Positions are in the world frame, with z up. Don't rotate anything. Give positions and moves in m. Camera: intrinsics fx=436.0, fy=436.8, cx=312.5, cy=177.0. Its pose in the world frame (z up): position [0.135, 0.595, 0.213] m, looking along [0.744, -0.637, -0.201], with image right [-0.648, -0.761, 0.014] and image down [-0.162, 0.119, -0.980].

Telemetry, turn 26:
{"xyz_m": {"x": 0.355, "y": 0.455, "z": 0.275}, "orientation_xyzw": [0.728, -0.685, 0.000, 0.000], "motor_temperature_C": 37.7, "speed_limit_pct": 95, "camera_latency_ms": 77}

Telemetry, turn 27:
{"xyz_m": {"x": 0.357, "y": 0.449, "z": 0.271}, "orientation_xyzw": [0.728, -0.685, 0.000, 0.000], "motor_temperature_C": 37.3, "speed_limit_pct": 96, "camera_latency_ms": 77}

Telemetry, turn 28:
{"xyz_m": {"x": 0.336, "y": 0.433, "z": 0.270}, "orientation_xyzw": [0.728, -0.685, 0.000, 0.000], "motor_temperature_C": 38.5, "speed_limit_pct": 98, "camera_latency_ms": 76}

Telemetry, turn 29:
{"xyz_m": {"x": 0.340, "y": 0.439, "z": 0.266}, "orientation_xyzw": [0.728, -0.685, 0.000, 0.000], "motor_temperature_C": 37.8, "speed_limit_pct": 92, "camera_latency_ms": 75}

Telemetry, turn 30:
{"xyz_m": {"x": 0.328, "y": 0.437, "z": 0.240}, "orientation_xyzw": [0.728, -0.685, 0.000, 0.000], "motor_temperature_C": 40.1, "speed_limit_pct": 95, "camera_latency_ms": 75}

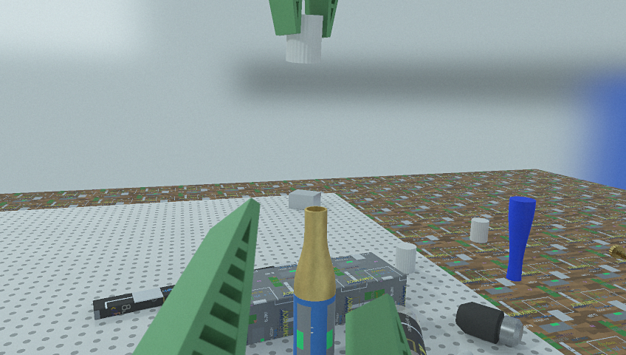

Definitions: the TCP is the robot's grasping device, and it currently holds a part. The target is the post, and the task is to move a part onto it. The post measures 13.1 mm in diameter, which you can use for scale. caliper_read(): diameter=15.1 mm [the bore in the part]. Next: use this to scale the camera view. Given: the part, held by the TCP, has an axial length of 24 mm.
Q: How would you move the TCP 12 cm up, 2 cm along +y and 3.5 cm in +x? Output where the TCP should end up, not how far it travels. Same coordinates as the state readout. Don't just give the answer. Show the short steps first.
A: Now at {"x": 0.328, "y": 0.437, "z": 0.240}
Move by {"x": 0.035, "y": 0.020, "z": 0.120}
x: 0.328 + 0.035 = 0.363
y: 0.437 + 0.020 = 0.457
z: 0.240 + 0.120 = 0.360
Final answer: {"x": 0.363, "y": 0.457, "z": 0.360}
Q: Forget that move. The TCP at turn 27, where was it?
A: {"x": 0.357, "y": 0.449, "z": 0.271}
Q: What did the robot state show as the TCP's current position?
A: {"x": 0.328, "y": 0.437, "z": 0.240}
